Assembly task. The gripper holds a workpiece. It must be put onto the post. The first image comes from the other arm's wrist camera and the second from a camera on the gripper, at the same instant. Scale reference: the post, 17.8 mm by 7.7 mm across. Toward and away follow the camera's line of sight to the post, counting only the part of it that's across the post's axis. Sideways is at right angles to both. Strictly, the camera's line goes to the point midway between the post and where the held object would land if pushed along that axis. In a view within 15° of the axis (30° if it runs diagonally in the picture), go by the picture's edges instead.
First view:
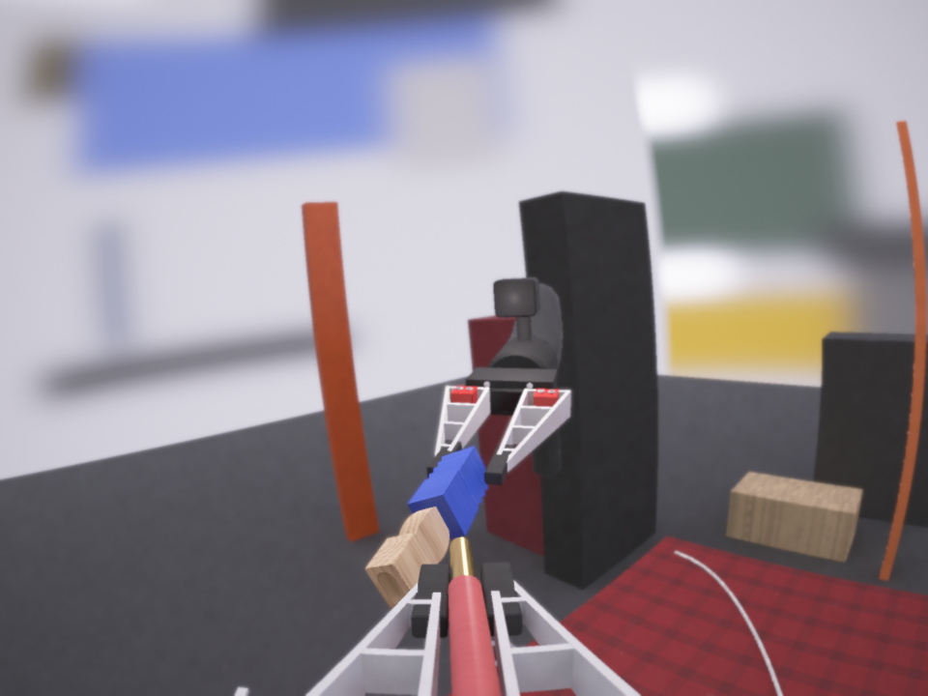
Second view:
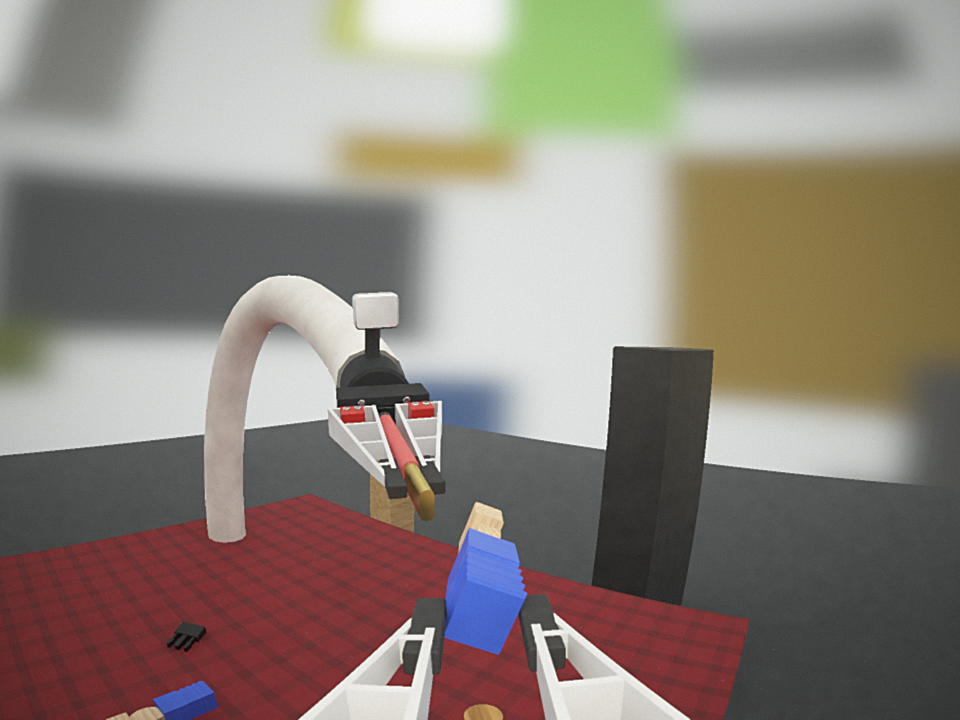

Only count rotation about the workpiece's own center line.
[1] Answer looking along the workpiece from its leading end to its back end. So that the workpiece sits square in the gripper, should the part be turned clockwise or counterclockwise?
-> Clockwise

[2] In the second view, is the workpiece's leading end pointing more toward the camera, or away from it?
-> Away
